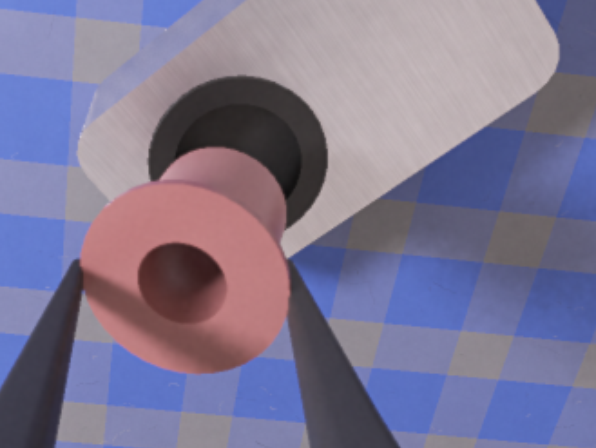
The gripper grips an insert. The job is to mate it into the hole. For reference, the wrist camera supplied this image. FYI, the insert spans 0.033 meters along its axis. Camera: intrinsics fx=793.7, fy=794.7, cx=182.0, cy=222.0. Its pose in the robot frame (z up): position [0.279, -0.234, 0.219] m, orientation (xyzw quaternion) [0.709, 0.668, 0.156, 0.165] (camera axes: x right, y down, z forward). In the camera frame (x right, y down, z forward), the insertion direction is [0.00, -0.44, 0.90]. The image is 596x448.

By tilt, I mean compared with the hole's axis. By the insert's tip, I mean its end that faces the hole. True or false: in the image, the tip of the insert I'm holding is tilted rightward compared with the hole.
True
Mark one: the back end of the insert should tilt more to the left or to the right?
right
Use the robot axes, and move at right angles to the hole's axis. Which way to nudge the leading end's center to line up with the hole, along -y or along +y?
+y
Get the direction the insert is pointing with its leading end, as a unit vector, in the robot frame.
[0.03, 0.25, -0.97]
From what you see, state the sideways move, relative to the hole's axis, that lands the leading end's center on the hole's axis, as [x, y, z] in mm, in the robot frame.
[-0.7, 5.4, 0.0]
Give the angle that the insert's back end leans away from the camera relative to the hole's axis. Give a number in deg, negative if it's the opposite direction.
-2.8
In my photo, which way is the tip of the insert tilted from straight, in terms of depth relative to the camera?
Away from the camera
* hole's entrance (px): (238, 165)
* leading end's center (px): (219, 210)
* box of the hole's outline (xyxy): [174, 104, 301, 222]
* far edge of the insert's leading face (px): (227, 269)
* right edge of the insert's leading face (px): (286, 208)
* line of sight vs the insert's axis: 27.2°
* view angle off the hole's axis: 22.5°
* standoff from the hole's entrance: 23.7 mm
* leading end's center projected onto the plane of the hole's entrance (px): (215, 169)
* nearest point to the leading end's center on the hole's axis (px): (244, 206)
